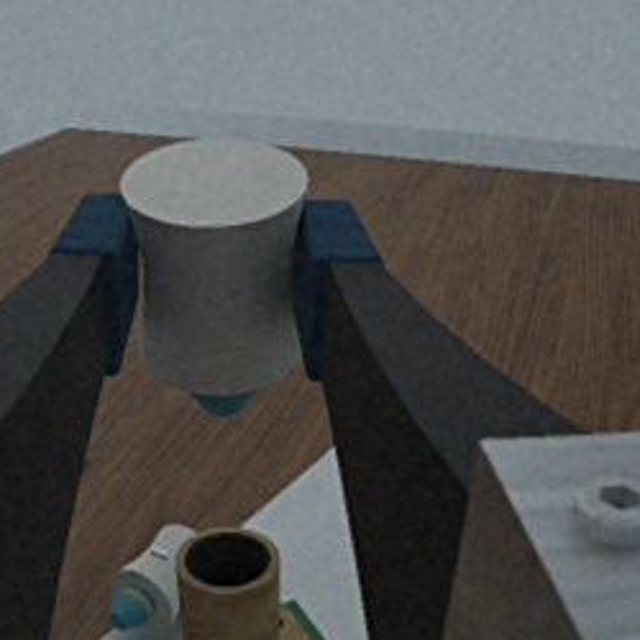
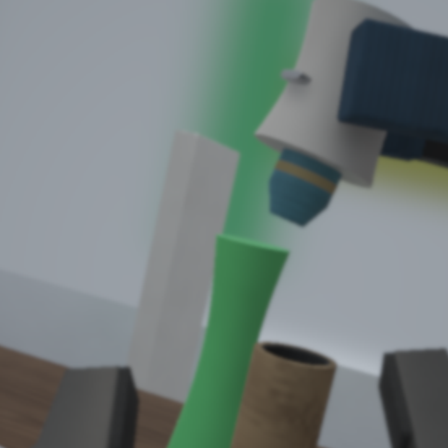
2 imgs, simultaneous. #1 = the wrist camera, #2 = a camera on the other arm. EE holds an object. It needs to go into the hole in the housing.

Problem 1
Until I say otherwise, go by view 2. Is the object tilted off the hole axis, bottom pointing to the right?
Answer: no
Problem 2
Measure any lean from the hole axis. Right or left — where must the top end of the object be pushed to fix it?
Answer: It must be pushed to the left.
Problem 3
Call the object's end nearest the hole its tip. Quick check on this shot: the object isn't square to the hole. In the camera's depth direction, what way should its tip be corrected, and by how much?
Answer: Away from the camera, 2.0°
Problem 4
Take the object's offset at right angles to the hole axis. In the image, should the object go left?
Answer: No
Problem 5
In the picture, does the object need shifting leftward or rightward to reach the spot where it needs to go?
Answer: It needs shifting rightward.
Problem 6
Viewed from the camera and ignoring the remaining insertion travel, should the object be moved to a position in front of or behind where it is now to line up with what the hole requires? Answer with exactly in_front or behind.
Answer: behind
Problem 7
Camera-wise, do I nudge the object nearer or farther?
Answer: farther
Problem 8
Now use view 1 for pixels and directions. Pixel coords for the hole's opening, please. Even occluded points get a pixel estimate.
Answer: (227, 559)
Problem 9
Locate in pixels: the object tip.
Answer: (224, 401)
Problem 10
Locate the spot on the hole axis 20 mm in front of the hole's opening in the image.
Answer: (224, 476)
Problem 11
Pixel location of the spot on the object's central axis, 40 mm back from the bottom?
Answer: (215, 213)
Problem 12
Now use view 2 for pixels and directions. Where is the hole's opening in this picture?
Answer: (295, 354)
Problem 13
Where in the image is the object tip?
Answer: (286, 220)
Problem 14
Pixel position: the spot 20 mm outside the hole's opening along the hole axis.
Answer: (315, 272)
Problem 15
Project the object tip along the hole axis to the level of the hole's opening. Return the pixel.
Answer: (257, 346)
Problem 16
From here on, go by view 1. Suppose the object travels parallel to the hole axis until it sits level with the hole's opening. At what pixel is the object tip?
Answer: (228, 528)
